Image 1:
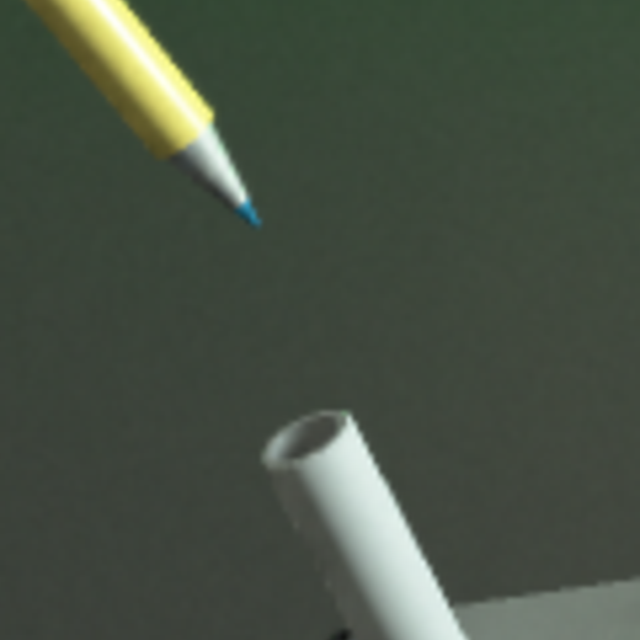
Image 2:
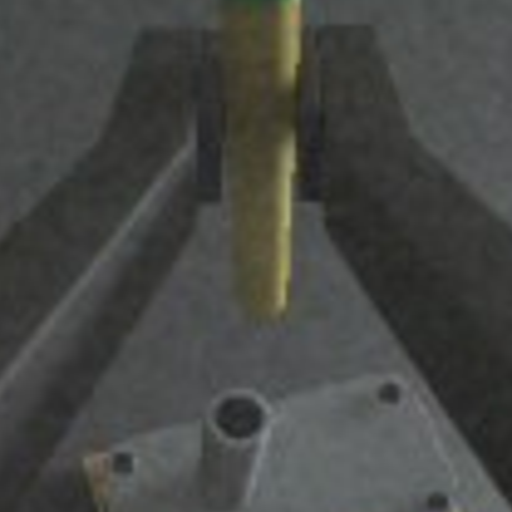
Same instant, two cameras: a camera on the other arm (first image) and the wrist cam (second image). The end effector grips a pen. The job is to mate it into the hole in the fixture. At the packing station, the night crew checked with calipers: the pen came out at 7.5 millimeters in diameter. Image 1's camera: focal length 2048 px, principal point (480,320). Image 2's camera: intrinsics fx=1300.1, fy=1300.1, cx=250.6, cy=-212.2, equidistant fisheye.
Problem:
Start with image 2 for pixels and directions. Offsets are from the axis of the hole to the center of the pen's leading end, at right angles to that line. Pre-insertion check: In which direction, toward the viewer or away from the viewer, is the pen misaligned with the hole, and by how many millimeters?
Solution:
Away from the viewer, 6.8 mm

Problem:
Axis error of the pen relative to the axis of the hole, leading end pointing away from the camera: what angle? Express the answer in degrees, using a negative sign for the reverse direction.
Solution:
11

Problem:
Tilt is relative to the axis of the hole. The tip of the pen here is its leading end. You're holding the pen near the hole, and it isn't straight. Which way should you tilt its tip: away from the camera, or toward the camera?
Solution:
toward

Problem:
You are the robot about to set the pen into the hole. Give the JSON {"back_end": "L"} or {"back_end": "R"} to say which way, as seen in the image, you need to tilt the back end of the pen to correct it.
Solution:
{"back_end": "R"}

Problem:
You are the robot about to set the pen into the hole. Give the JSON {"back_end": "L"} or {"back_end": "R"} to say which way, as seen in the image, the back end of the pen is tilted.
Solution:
{"back_end": "L"}

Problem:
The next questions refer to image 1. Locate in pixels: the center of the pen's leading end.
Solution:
(256,224)

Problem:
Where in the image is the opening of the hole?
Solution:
(304,438)

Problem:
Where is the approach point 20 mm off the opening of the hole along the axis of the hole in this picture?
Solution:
(223,286)

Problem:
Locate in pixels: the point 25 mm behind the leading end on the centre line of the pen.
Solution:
(109,44)

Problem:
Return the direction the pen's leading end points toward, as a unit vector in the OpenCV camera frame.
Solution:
[0.55, 0.72, 0.42]

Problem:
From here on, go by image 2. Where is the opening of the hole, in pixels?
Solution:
(239,417)

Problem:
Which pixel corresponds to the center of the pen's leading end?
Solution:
(260,321)

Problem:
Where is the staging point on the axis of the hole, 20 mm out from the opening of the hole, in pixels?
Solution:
(250,368)

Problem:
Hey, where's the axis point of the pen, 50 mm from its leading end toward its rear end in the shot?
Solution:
(259,198)

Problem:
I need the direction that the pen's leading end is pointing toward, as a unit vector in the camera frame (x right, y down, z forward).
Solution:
[0.01, 0.66, 0.75]

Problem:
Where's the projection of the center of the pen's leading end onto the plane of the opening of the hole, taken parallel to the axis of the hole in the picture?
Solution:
(246,382)

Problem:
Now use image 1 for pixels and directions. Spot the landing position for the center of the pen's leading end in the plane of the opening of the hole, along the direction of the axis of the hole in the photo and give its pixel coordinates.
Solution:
(348,403)

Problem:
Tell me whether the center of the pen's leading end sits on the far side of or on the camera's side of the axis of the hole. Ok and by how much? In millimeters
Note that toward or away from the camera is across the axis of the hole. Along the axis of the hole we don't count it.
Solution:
Far side, 2.9 mm

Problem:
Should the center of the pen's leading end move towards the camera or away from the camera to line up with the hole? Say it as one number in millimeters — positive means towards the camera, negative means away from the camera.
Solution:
2.9
